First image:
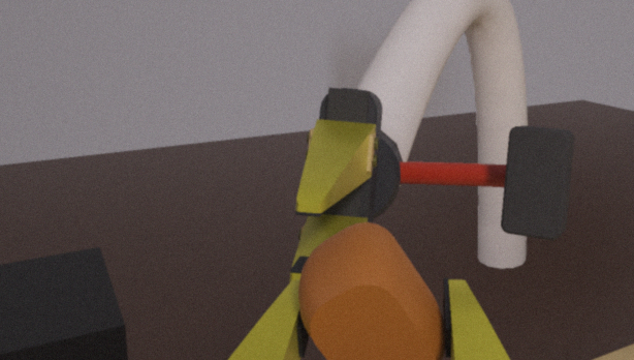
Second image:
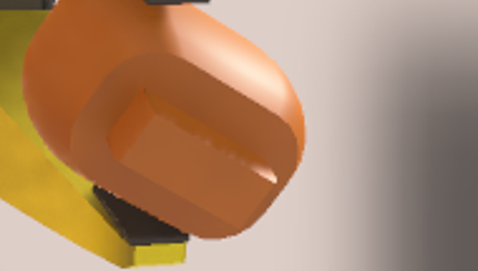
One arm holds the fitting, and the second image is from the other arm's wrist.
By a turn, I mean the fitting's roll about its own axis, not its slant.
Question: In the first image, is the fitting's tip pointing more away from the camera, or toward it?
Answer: away
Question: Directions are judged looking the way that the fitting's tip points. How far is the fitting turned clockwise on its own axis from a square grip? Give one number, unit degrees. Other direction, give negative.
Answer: -31
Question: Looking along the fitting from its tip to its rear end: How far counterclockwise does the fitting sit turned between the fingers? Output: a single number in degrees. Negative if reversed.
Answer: -31
